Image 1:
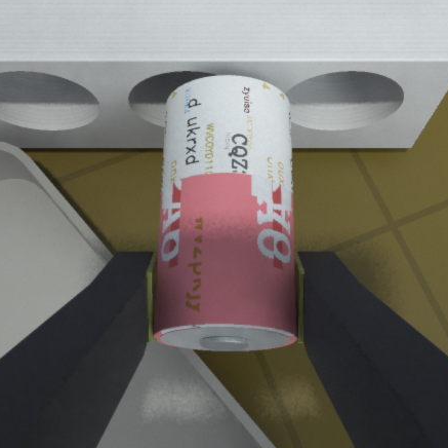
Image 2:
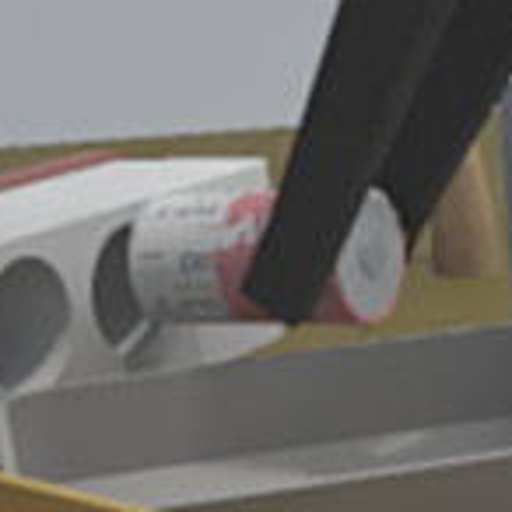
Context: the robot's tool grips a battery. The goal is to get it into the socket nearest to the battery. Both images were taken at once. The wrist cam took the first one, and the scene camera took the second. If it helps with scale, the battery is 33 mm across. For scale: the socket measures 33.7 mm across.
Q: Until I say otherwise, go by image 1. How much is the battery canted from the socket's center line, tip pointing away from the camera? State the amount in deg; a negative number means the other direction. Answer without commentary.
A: 2
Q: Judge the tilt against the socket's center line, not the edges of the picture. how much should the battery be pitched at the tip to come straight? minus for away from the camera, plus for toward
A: +2°
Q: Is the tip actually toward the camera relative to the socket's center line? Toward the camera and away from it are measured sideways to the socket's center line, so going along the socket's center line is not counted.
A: Yes
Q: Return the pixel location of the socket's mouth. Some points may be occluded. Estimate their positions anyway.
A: [189, 103]
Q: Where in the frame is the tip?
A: [228, 108]
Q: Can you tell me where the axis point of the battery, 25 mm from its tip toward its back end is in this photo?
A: [226, 195]
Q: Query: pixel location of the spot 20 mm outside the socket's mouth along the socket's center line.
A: [188, 170]
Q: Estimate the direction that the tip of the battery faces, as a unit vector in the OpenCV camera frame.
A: [0.01, -0.92, 0.39]
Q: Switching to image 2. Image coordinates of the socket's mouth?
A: [131, 288]
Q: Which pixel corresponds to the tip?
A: [167, 259]
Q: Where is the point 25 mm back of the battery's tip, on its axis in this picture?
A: [247, 258]
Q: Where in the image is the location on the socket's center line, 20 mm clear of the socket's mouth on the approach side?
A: [196, 289]
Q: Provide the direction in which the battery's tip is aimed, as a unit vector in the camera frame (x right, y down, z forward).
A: [-0.87, 0.04, 0.48]
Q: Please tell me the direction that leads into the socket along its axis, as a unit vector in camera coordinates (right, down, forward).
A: [-0.88, 0.01, 0.47]
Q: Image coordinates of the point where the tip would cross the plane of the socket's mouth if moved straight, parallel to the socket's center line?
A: [153, 259]
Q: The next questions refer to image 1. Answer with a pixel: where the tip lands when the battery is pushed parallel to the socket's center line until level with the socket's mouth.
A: [228, 93]
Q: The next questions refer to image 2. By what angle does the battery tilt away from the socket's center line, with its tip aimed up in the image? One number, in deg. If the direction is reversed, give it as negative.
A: -2
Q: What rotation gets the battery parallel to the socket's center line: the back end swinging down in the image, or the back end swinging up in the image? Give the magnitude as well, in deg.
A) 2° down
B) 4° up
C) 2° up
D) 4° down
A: A
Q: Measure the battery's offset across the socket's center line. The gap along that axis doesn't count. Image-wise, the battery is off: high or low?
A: High
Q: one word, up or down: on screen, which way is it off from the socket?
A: up
